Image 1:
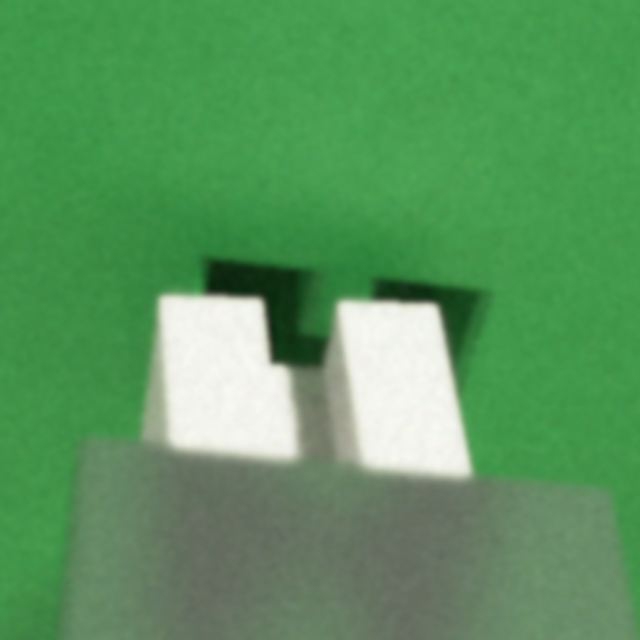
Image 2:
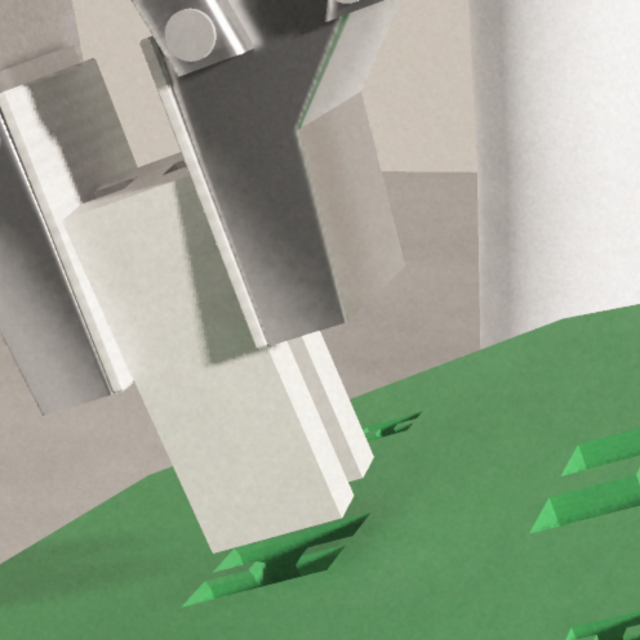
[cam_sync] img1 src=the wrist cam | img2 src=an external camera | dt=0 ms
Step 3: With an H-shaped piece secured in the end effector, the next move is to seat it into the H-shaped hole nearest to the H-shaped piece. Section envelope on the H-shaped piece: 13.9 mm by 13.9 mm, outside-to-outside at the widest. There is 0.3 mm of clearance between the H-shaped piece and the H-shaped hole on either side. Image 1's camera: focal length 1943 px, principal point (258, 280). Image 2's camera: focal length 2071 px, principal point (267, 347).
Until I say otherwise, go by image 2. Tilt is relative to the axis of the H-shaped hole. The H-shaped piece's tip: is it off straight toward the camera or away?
Away, by 5°.
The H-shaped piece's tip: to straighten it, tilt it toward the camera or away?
Toward, by 5°.
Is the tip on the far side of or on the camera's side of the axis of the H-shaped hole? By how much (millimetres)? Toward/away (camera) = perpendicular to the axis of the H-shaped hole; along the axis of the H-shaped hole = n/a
Far side, 1 mm
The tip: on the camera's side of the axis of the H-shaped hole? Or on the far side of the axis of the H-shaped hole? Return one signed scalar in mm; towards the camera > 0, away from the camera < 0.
-1
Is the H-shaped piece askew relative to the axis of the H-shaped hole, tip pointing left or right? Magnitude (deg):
Right, 3°
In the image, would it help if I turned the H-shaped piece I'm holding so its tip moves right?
No
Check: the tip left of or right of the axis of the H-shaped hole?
Right
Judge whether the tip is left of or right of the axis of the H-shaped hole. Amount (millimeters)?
Right, 3 mm
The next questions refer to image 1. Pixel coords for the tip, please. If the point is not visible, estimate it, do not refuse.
(280, 393)
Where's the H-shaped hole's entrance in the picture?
(323, 373)
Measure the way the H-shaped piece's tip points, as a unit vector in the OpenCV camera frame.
[-0.09, -0.71, 0.69]
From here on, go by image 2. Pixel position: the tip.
(294, 504)
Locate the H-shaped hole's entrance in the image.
(278, 558)
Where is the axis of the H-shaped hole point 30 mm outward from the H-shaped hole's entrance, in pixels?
(168, 275)
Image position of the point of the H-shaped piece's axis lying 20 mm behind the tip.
(215, 324)
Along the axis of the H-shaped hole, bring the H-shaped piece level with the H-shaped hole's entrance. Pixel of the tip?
(309, 542)
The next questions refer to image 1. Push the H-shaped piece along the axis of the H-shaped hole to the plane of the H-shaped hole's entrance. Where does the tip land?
(281, 336)
